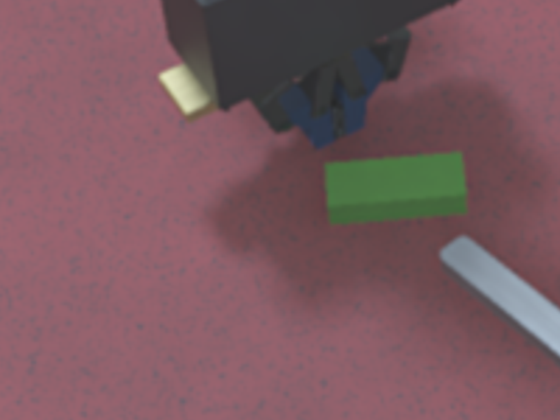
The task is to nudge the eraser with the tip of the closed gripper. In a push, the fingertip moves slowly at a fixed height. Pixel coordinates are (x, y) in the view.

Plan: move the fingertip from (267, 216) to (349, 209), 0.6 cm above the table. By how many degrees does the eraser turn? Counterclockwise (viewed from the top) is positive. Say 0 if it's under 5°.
19

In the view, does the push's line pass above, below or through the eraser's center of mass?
Below it

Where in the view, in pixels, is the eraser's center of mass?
(396, 188)
